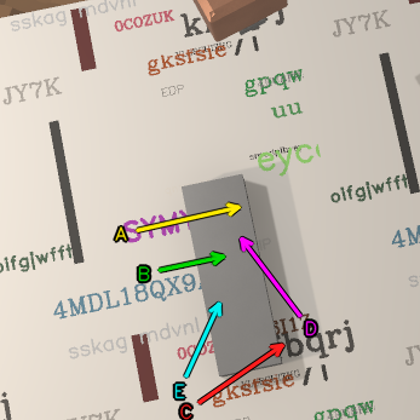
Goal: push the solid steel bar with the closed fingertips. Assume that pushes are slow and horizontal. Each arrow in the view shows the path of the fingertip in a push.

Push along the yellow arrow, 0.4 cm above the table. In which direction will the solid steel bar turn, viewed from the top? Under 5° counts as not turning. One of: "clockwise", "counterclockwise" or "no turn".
clockwise

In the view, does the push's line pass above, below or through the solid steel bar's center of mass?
Above it

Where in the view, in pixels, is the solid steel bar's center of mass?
(232, 275)

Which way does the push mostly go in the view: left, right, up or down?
right
